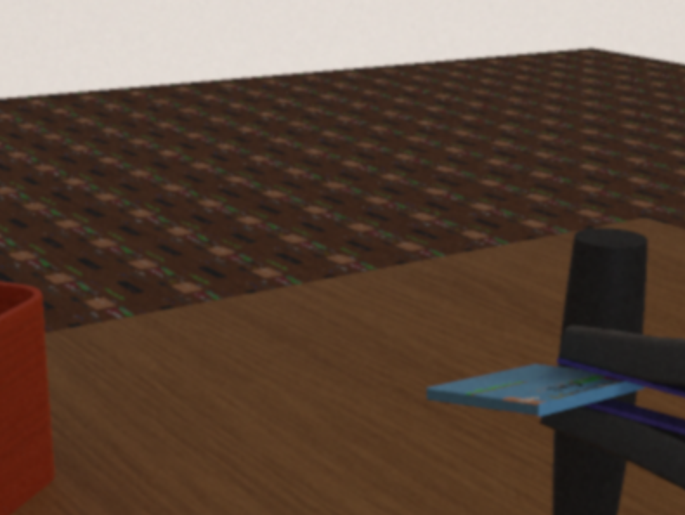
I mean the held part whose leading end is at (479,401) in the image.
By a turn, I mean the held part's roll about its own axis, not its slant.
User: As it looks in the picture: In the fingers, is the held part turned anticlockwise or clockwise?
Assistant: Anticlockwise

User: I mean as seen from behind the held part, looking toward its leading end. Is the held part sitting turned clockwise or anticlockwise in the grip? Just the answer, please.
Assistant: Clockwise

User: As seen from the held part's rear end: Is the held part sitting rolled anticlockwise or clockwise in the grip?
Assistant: Clockwise

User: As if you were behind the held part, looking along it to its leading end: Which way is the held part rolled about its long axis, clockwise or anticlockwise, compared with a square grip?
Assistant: Clockwise
